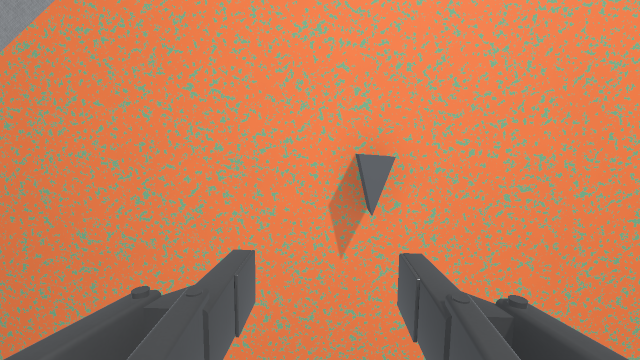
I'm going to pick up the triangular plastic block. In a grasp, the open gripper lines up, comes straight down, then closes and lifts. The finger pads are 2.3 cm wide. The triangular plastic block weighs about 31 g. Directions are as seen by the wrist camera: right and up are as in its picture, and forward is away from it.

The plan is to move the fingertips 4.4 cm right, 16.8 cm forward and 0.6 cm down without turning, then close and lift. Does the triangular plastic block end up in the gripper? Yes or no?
No

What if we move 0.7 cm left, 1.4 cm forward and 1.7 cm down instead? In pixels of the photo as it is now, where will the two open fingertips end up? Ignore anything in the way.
(247, 303) and (374, 306)

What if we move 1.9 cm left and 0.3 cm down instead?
(210, 283) and (352, 286)
